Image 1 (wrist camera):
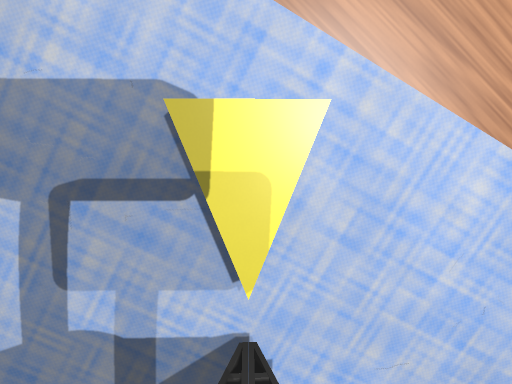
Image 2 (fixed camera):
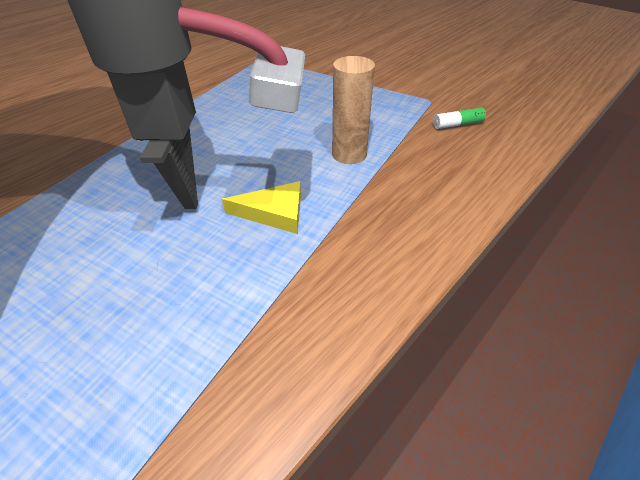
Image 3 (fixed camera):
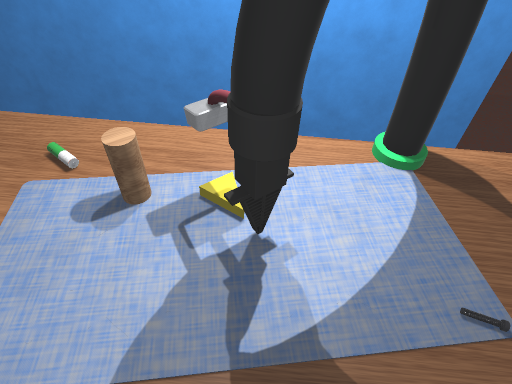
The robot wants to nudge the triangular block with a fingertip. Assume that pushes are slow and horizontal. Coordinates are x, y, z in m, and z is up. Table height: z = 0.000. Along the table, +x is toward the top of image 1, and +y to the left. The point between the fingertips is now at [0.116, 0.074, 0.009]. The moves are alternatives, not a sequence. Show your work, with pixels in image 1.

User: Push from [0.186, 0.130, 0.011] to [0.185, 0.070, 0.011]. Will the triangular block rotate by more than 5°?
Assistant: Center of mass: [248, 168]
Path: [105, 203] to [256, 204]
Looking along the push, its line passes 0.014 m right of the center of mass.
Pushing on the right turns it counterclockwise.
Answer: Yes

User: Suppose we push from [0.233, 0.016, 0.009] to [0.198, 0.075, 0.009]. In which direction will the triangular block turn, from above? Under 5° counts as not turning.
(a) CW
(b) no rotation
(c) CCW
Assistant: Center of mass: [248, 168]
Path: [396, 80] to [245, 171]
The line of the push goes through the center of mass.
The fingertip meets that side 52° from head-on, so it slides along it, and the force ends up right of the center of mass.
That turns it counterclockwise.
Answer: c

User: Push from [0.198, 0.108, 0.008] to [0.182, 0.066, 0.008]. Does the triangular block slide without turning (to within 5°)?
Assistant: Center of mass: [248, 168]
Path: [161, 172] to [266, 211]
Looking along the push, its line passes 0.014 m right of the center of mass.
Pushing on the right turns it counterclockwise.
Answer: No

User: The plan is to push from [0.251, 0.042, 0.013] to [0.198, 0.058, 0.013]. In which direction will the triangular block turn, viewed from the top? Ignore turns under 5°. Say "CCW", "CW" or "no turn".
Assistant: Center of mass: [248, 168]
Path: [335, 24] to [288, 174]
Looking along the push, its line passes 0.016 m left of the center of mass.
Pushing on the left turns it clockwise.
Answer: CW

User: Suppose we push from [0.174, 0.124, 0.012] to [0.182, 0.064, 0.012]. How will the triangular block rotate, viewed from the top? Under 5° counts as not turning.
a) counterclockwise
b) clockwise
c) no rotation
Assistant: Center of mass: [248, 168]
Path: [121, 232] to [271, 213]
Looking along the push, its line passes 0.019 m right of the center of mass.
Pushing on the right turns it counterclockwise.
Answer: a
